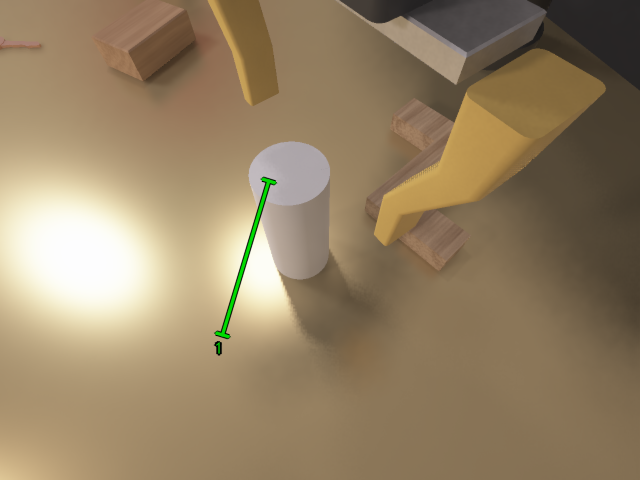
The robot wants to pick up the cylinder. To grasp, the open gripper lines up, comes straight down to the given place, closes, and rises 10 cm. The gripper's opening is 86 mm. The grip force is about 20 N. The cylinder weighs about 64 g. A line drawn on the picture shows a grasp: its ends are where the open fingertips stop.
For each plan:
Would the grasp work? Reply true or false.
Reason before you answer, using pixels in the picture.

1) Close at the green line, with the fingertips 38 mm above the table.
Open fingertips: [222, 334] and [268, 180]
Way in: clear.
The fingers overlap it by 39 mm from their tips.
They only catch its edge, so the first finger pushes it aside.
Answer: false
